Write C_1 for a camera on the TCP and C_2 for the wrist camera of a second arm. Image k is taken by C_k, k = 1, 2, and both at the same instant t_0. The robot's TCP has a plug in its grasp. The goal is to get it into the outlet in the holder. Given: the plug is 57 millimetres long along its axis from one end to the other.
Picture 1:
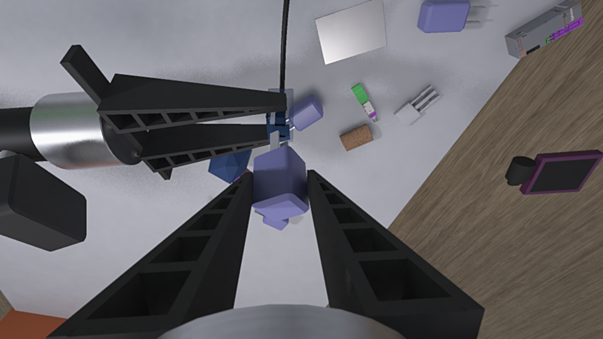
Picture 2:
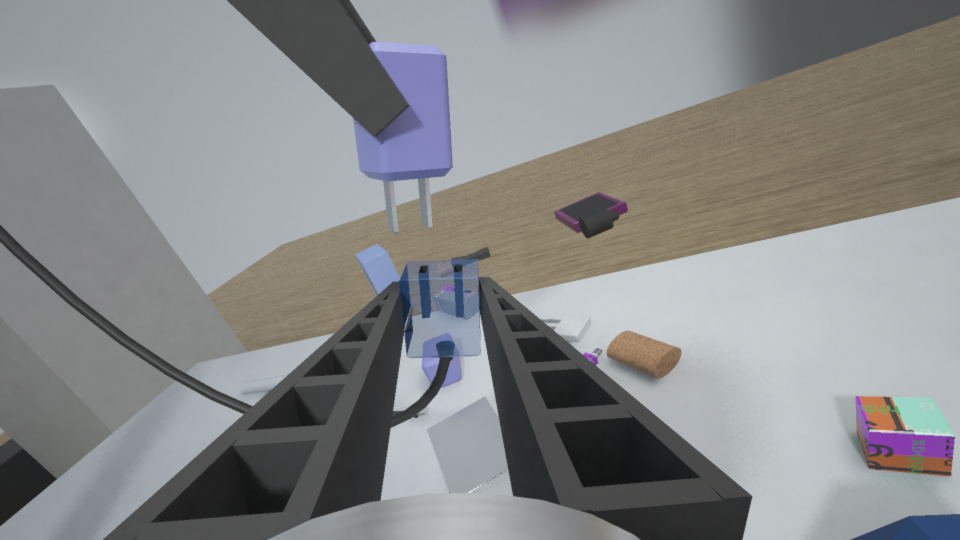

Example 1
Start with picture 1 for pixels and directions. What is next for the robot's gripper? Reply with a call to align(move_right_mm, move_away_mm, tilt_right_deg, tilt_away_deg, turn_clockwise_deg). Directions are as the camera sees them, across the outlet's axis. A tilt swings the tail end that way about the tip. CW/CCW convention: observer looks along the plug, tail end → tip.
align(0.3, 9.8, -3, 1, 29)
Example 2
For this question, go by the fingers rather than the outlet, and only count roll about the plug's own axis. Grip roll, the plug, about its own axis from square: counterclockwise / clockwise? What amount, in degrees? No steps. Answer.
counterclockwise, 29.1 degrees
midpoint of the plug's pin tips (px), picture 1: (279, 137)
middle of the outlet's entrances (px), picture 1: (280, 130)
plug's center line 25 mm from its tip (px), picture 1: (280, 166)
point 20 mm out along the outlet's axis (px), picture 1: (279, 151)
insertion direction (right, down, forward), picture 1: [0.00, -0.84, 0.54]
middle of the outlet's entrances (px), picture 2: (440, 268)
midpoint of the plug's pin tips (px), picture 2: (410, 229)
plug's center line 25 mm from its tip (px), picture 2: (403, 156)
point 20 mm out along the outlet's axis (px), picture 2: (437, 214)
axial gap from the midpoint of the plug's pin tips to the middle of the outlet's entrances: 15 mm
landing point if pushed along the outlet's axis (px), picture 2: (414, 269)
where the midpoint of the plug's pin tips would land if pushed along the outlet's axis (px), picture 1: (280, 121)
